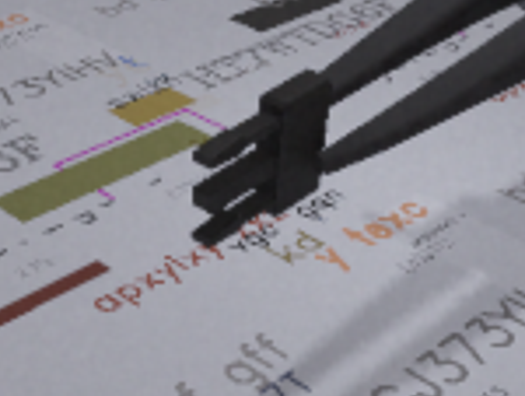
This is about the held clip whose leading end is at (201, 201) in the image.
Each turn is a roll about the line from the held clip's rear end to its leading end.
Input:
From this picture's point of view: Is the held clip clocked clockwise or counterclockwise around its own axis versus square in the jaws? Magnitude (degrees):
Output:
counterclockwise, 15°

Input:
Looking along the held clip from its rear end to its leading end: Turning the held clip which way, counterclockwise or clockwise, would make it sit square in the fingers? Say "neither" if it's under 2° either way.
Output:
counterclockwise
